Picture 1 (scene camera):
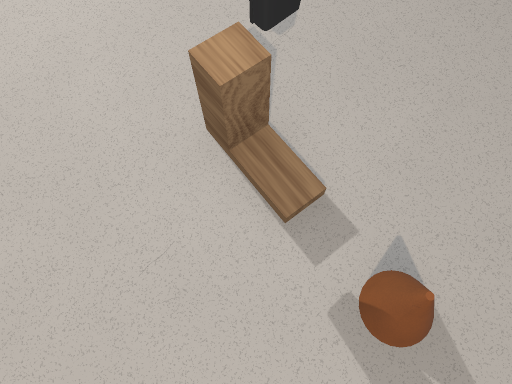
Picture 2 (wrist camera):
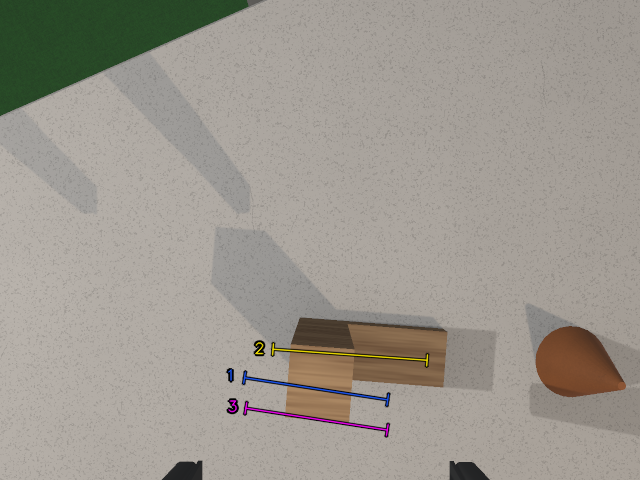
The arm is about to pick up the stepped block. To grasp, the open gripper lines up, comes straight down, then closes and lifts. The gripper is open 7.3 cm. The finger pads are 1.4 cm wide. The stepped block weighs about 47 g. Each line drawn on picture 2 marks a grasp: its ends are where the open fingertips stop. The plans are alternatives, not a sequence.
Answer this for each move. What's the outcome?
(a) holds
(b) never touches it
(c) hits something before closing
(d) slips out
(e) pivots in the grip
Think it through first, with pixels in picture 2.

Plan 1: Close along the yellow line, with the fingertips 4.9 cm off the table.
Open fingertips: (273, 349) and (427, 360)
Way in: clear.
The fingers overlap it by 2.4 cm from their tips.
Width at the pads: 2.6 cm
Once gripped, the pads press on it head-on.
Weight: about 47 g
Center of mass: (338, 359), 1.2 cm horizontally from the middle of where it's gripped
The pads can hold that.
Answer: a

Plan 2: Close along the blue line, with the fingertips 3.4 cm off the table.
Open fingertips: (244, 377) and (387, 399)
Way in: clear.
The fingers overlap it by 3.8 cm from their tips.
Width at the pads: 2.7 cm
Once gripped, the pads press on it head-on.
Weight: about 47 g
Center of mass: (338, 359), 1.7 cm horizontally from the middle of where it's gripped
The pads can hold that.
Answer: a
